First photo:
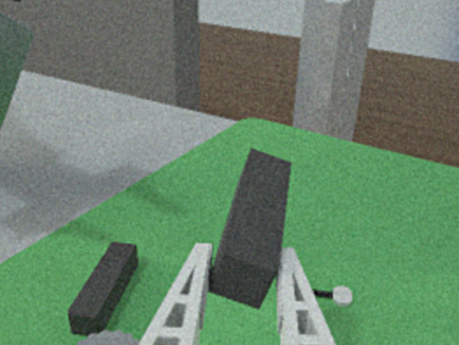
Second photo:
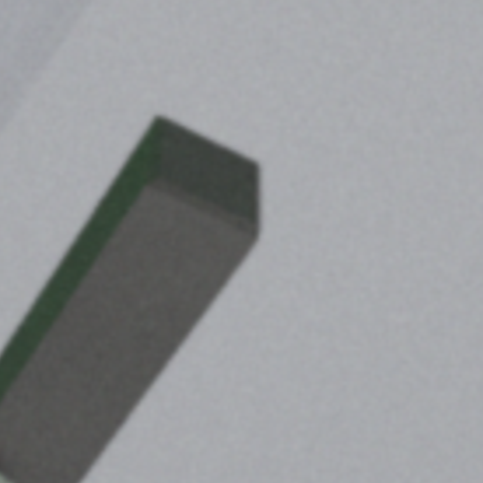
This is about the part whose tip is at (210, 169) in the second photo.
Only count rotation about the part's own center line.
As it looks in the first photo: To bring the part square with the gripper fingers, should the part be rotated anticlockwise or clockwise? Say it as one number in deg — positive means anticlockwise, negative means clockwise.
16
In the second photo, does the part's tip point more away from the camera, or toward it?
toward
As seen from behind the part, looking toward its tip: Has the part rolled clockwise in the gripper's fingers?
yes
